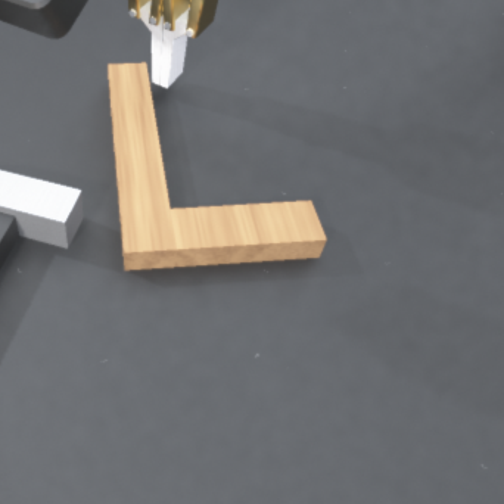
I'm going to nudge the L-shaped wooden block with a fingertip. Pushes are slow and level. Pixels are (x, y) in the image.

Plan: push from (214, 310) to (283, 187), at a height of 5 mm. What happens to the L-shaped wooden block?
It slides, and turns counterclockwise by about 30° (seen from above).
